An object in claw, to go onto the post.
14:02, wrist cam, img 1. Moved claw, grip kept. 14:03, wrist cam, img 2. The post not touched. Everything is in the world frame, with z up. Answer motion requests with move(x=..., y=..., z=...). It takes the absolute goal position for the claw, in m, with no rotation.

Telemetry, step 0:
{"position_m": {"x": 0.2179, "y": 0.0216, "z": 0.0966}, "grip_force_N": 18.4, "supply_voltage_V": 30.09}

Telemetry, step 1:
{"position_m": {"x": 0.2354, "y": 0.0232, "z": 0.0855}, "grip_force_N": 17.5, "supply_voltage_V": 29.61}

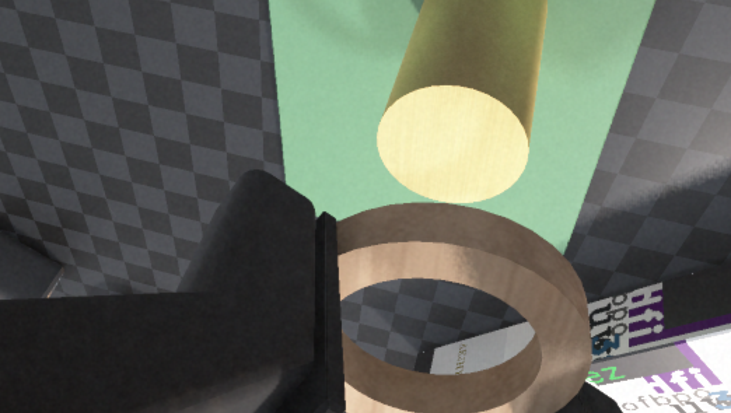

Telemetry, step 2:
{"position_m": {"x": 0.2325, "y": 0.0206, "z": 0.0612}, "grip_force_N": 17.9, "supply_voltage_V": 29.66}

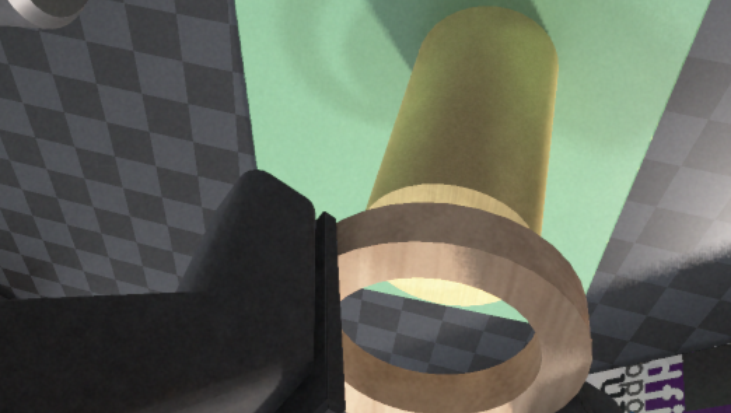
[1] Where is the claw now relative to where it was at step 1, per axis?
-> {"x": -0.0029, "y": -0.0026, "z": -0.0243}
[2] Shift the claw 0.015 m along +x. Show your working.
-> Now at {"x": 0.2325, "y": 0.0206, "z": 0.0612}
Move by {"x": 0.0150, "y": 0.0000, "z": 0.0000}
x: 0.2325 + 0.0150 = 0.2475
y: 0.0206 + 0.0000 = 0.0206
z: 0.0612 + 0.0000 = 0.0612
=> move(x=0.2475, y=0.0206, z=0.0612)
